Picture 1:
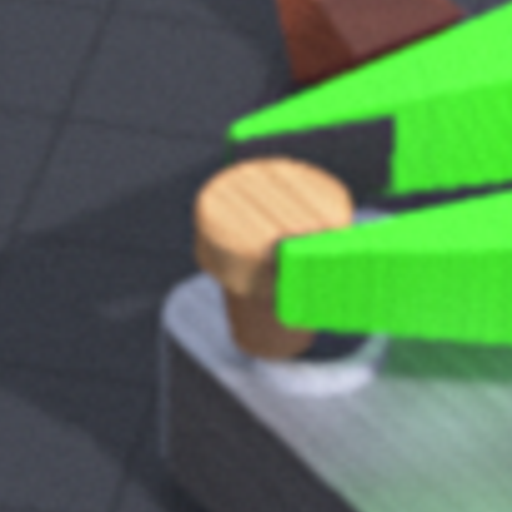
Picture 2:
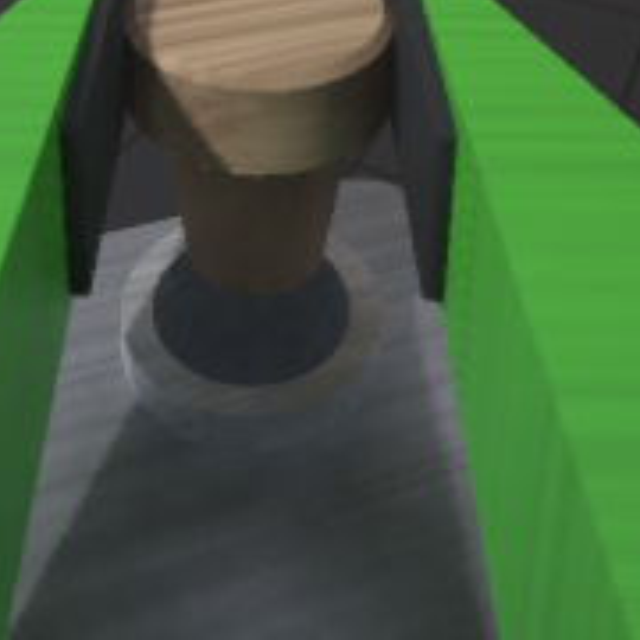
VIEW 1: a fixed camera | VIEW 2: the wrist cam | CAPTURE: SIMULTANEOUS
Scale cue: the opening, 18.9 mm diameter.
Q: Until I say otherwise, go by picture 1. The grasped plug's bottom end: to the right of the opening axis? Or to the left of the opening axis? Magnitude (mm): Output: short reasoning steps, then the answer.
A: Tip at (271, 332), opening at (315, 327)
Gap along the axis ≈ 0.2 mm
Pushed straight in, it lands at (271, 333)
Its miss has a component of 44.3 px left
Scale that way ≈ 5.99 px/mm
Offset = 44.3 / 5.99 = 7.4 mm
Answer: Left, 7.4 mm
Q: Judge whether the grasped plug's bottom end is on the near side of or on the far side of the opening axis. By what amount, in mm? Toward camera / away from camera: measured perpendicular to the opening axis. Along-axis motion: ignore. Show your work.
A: Picture 1: tip at (271, 332), opening at (315, 327)
Picture 2: tip at (255, 242), opening at (251, 302)
Let g be the gap along the axis, d the offset away from picture 1's camera, and s the offset to the right in picture 1
s ≈ -7.4 mm
In picture 1 it looks -1.1 mm out along the axis: 0.75 g + 0.66 d = -1.1
In picture 2 it looks 0.4 mm across the axis (right is positive): 0.96 d - 0.29 s = 0.4
Solving: g = 0.1 mm, d = -1.8 mm
Answer: Near side, 1.8 mm
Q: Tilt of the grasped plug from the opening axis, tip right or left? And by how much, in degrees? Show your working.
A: Tip at (271, 332)
20 mm back along its center line: (273, 241)
If it were straight, that would be at (273, 241)
The difference has a component of 0.1 px left
At about 6.12 px/mm, that's 0.1 / 6.12 = 0.0 mm
Its rear end leans asin(0.0 / 20) = 0° that way
Answer: 0 degrees
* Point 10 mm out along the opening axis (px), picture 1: (317, 282)
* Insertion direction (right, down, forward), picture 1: [-0.07, 0.77, 0.63]
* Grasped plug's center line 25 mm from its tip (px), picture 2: (258, 28)
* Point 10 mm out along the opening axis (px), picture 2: (251, 216)
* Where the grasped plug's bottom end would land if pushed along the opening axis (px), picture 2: (255, 244)
